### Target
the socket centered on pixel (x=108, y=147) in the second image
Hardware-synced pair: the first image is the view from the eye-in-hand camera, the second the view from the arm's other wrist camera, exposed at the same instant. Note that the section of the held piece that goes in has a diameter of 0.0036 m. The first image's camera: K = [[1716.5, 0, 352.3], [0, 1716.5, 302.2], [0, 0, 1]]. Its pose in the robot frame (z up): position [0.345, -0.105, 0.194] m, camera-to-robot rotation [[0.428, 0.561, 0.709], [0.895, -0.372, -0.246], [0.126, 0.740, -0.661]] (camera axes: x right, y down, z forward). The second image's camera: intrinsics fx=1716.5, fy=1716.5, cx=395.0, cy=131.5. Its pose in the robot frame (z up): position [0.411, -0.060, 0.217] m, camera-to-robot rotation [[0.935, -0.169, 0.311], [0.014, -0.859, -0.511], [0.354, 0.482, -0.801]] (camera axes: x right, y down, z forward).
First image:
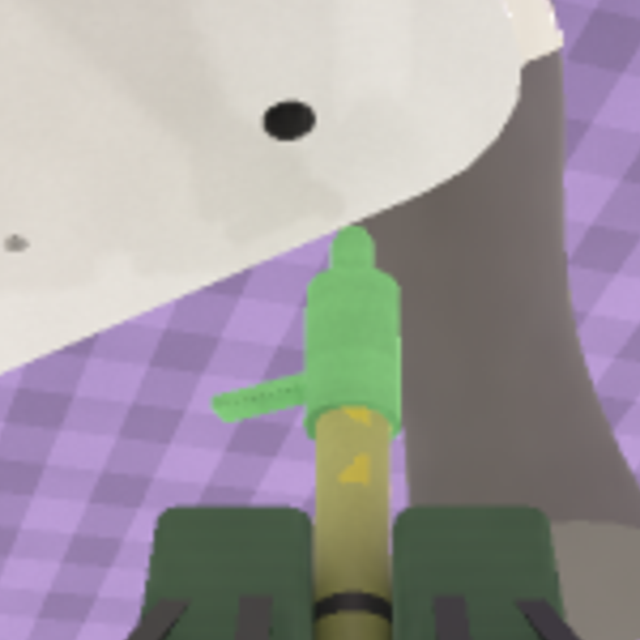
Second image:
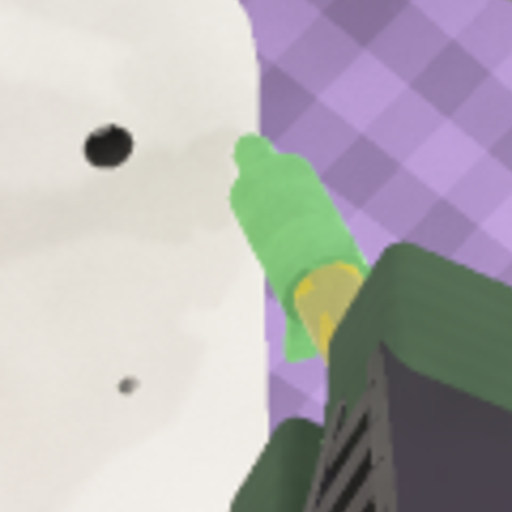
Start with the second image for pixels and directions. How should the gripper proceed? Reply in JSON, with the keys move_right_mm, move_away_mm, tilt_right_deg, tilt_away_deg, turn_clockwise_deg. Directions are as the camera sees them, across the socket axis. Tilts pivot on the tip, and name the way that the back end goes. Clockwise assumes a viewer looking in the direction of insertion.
{"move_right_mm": -10.9, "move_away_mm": -4.2, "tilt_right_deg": 1, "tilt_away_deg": -10, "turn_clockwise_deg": 0}
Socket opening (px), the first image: (288, 121)
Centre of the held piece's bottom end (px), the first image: (352, 233)
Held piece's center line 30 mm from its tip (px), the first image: (352, 548)
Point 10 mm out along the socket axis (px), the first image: (301, 206)
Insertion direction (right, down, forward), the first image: [-0.13, -0.74, 0.66]
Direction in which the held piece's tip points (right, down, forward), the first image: [0.00, -0.82, 0.58]
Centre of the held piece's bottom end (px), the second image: (247, 143)
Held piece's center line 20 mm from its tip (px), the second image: (331, 296)
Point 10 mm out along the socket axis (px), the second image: (135, 206)
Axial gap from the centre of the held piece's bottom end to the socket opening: 3.2 mm
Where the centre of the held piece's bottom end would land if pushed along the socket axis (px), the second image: (237, 126)
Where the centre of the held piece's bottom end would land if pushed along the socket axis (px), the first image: (348, 207)
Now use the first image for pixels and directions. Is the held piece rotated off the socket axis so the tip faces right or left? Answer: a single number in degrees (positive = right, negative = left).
+8
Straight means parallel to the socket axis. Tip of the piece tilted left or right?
Right
